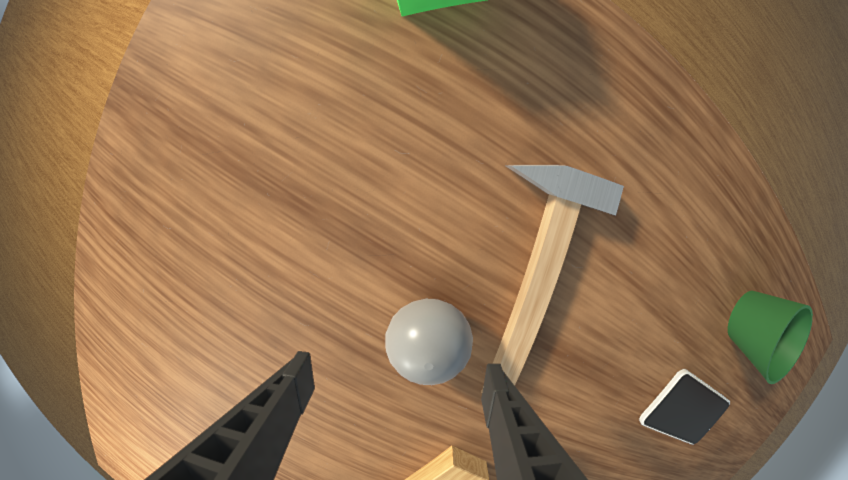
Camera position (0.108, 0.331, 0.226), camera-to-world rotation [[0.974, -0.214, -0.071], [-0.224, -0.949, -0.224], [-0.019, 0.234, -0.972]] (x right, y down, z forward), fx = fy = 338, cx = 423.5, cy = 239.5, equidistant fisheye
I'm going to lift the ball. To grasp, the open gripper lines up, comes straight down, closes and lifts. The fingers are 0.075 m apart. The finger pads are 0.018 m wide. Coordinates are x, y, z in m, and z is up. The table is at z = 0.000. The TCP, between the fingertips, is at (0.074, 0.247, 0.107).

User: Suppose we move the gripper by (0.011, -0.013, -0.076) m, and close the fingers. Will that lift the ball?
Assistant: Yes

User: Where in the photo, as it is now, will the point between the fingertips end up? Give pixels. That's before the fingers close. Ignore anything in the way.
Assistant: (429, 320)

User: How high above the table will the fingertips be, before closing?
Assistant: 0.031 m

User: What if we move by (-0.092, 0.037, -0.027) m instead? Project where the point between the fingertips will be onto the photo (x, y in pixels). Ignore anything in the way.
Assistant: (225, 310)

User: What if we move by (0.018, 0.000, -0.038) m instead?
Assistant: (436, 330)
